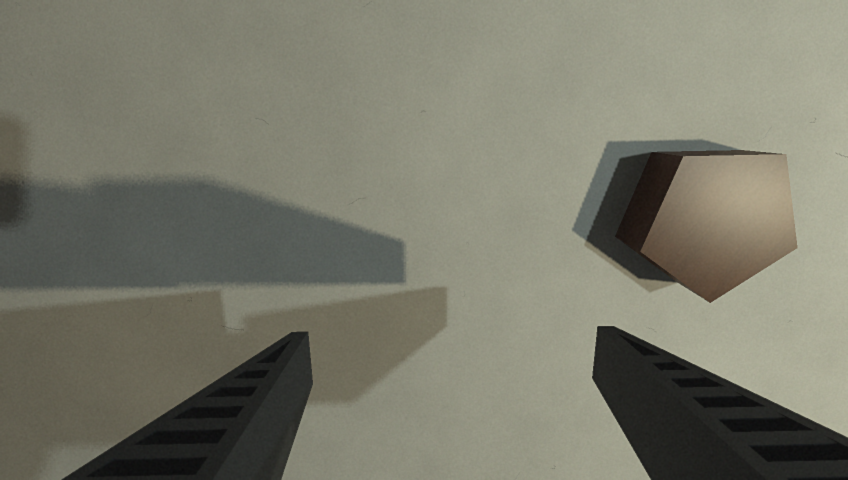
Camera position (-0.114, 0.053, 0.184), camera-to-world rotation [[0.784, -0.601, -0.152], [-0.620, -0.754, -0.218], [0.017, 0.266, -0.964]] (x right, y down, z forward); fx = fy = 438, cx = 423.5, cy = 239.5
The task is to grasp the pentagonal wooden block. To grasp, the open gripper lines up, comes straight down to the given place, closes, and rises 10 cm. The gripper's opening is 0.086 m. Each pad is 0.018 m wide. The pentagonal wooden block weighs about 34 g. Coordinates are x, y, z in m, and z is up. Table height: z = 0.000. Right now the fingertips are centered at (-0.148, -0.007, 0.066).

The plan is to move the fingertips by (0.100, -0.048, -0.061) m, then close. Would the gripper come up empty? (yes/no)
no

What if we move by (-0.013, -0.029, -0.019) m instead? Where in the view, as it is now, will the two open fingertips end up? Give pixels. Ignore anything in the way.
(349, 405) and (585, 400)
